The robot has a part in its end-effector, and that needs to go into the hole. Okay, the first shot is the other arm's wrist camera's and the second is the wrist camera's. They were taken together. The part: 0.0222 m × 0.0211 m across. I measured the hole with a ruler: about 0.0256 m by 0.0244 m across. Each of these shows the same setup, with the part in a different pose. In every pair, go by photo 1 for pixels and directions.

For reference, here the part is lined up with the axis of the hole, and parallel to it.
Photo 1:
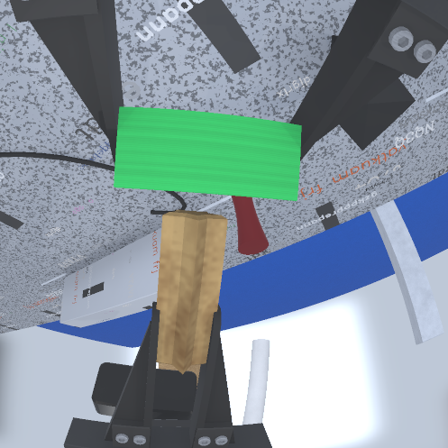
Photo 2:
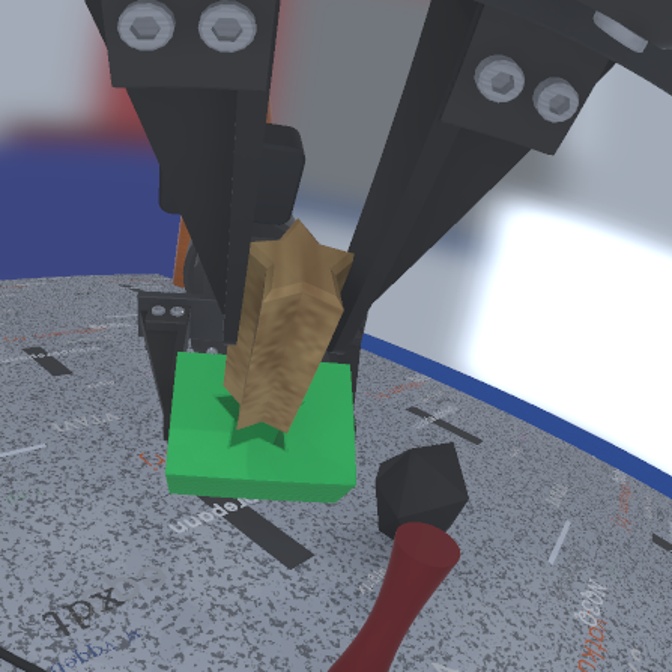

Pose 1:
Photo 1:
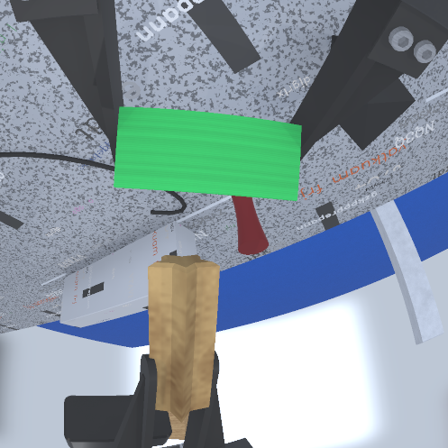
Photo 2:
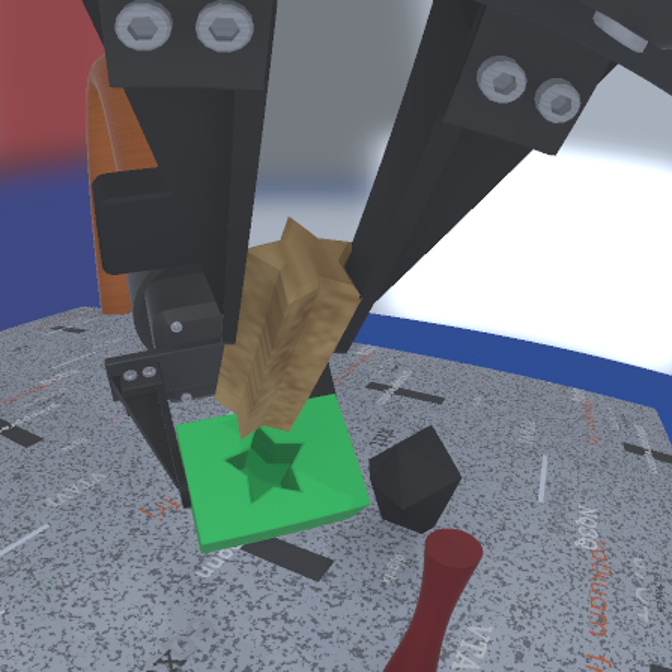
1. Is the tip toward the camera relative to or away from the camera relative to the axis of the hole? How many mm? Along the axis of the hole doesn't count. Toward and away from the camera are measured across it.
Toward, 11.1 mm
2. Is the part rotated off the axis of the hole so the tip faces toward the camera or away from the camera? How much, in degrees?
Away, 1°
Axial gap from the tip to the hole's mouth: 21.6 mm

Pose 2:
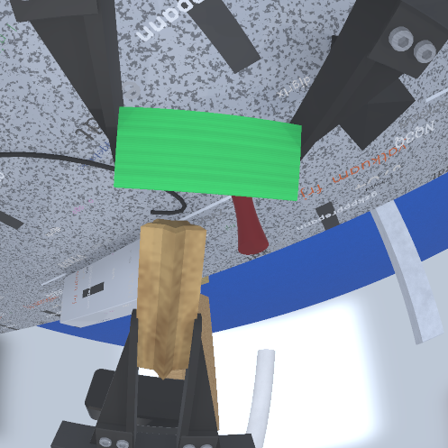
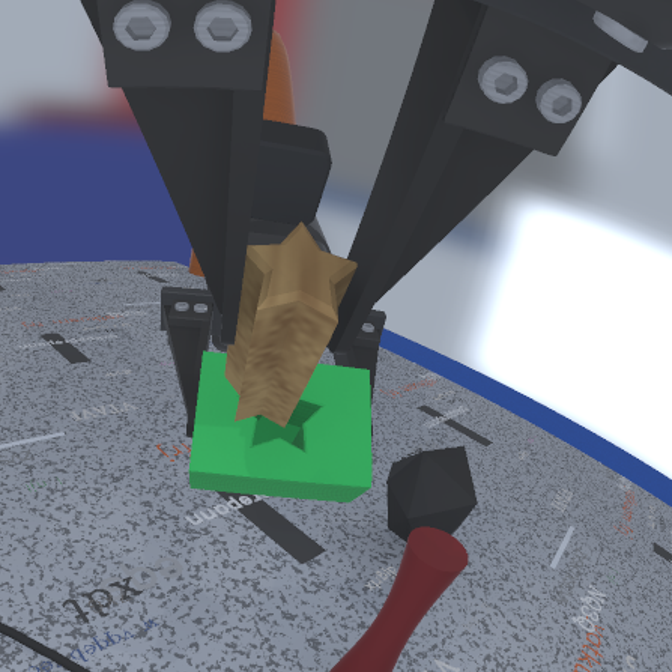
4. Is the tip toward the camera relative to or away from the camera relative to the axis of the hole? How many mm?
Toward, 1.2 mm
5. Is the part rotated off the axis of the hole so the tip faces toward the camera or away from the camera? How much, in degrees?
Toward, 2°
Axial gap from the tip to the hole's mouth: 11.4 mm

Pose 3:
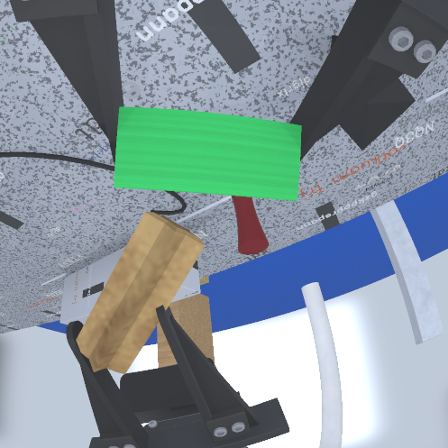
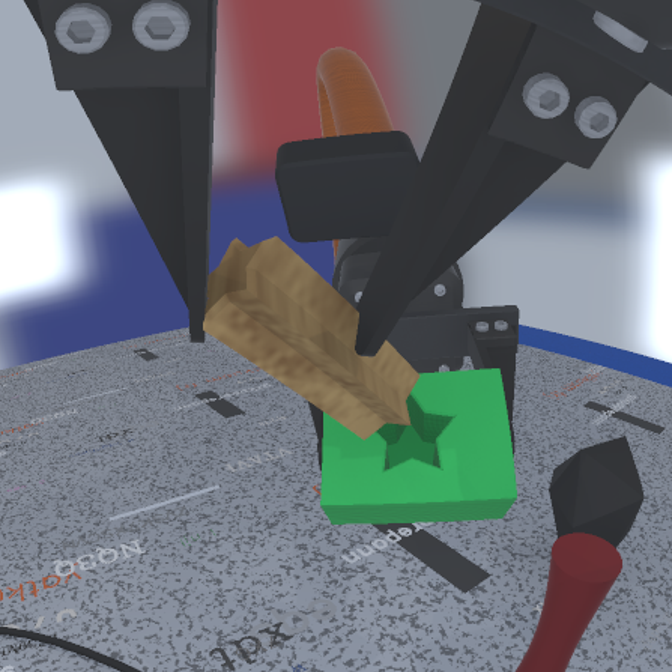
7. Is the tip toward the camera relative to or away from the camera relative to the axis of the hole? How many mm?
Toward, 4.3 mm
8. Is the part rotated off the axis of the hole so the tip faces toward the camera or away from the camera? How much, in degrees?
Away, 5°
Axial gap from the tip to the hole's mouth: 11.5 mm

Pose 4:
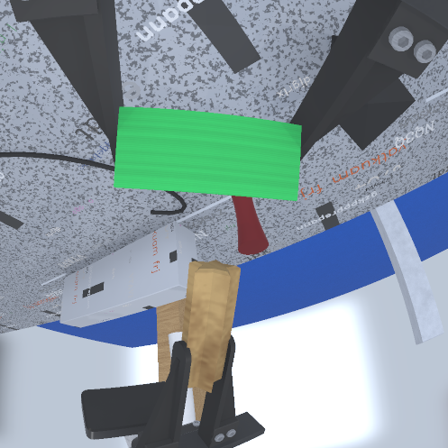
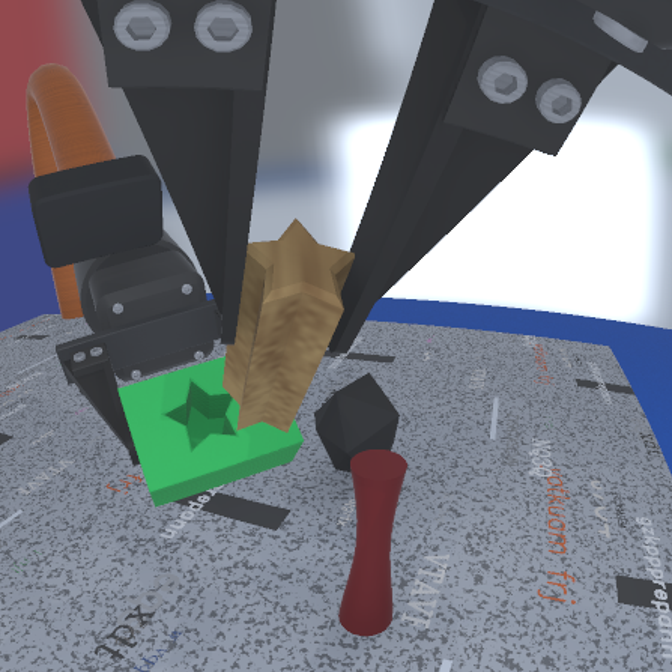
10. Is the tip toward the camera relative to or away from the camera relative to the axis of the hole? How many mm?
Away, 15.6 mm
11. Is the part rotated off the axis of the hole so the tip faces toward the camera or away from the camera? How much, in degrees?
0°
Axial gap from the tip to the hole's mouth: 29.8 mm

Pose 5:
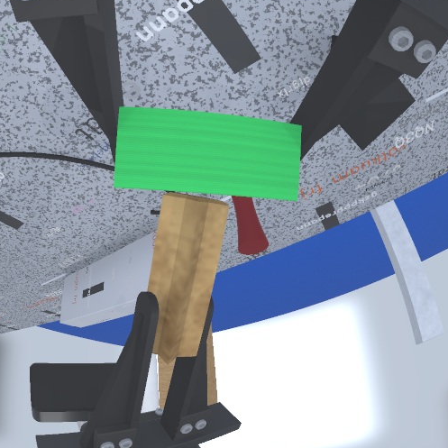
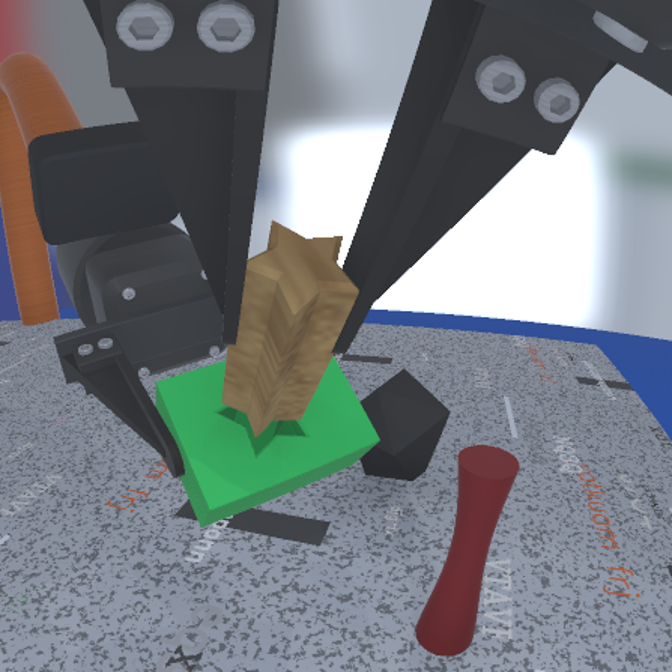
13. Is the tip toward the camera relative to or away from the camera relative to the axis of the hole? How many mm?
Toward, 2.1 mm
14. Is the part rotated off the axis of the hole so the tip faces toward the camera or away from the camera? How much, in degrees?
Away, 1°
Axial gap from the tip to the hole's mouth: 1.6 mm
